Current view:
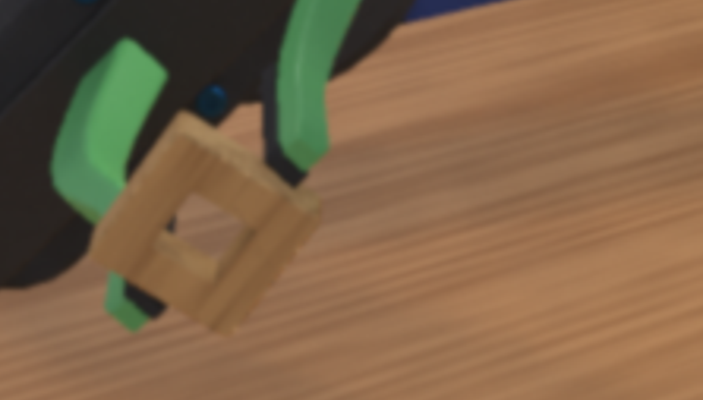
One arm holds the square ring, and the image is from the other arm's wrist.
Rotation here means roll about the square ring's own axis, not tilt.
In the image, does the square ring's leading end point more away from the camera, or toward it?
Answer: Toward

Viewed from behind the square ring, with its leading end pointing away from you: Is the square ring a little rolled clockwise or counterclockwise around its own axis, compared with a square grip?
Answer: Clockwise

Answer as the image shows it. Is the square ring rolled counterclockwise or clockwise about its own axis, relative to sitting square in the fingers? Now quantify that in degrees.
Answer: Counterclockwise, 10°

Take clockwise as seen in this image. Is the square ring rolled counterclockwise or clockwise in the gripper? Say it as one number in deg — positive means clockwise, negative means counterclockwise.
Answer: -10

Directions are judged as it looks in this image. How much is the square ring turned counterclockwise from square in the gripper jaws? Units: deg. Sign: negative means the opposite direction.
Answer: 10
